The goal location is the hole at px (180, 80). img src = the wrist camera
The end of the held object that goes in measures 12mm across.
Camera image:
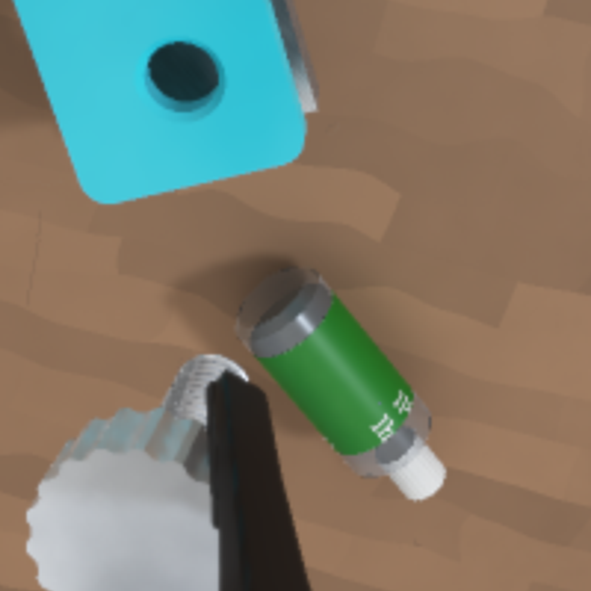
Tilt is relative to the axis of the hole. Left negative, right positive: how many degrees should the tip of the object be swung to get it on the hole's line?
-8°
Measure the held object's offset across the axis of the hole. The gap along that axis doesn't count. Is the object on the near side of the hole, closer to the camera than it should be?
No
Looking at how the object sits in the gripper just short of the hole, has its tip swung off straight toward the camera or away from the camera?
Its tip has swung 3° away from the camera.
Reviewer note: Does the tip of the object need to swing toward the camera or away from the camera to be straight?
The tip needs to swing 3° toward the camera.
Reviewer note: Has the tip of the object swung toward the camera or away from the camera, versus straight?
The tip has swung 3° away from the camera.
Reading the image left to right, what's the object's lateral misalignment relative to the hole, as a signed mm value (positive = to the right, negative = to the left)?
+18.0 mm
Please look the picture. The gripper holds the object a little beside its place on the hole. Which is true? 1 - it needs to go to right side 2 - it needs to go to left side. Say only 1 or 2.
2
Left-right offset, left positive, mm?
-18.0 mm
